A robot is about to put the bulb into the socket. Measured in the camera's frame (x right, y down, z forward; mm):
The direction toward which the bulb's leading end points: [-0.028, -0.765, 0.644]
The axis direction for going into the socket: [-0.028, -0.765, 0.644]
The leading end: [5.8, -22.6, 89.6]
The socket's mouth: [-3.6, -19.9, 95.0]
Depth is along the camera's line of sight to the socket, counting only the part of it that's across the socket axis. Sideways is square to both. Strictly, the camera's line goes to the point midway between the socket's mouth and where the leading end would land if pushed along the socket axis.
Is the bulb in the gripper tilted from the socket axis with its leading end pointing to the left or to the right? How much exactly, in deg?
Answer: 0 deg
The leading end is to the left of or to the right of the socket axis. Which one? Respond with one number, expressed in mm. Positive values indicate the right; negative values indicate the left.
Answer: 10
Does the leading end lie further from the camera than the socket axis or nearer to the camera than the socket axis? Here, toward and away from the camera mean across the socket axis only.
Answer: nearer
